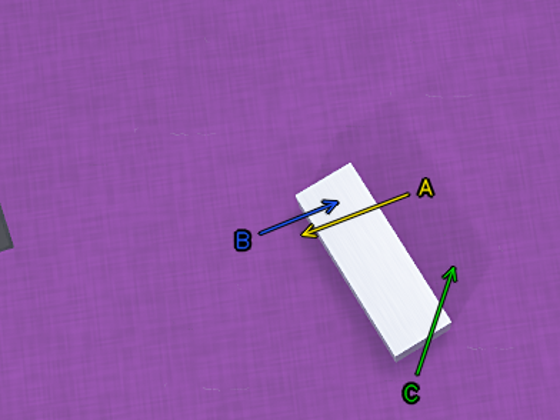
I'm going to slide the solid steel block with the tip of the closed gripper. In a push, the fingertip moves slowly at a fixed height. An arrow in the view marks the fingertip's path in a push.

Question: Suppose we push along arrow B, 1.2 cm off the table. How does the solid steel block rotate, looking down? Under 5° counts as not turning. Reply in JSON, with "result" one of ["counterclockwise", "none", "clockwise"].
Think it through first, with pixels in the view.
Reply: The push goes from [260, 233] to [336, 202].
In the view, it goes mostly right.
The center of mass is at [373, 263].
The push's line passes above the center of mass.
Pushing right, above the center of mass, turns it clockwise.
Answer: {"result": "clockwise"}
